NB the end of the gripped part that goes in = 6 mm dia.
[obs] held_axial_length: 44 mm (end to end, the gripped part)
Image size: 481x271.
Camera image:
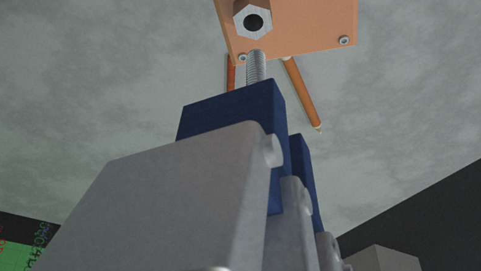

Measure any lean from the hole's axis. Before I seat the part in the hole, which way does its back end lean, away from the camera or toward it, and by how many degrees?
Toward the camera, by 7 degrees.
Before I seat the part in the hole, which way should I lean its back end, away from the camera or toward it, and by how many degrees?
Away from the camera, by 7 degrees.
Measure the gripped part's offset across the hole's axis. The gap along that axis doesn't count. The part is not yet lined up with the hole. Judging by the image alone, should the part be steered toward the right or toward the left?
Toward the left
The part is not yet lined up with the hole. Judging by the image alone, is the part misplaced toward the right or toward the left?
Toward the right
